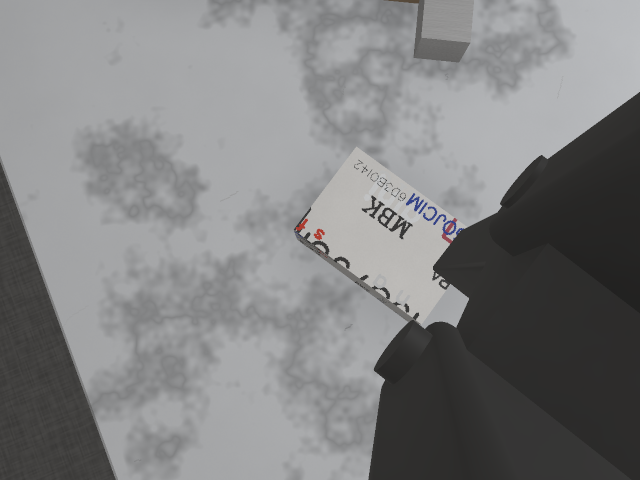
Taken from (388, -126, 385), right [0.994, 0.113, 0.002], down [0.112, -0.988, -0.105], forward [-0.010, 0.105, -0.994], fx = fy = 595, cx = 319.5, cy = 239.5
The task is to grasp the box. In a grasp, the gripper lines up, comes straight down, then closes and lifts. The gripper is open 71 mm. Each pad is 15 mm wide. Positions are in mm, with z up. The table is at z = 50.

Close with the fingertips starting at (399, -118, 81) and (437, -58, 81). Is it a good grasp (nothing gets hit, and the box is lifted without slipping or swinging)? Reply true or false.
true
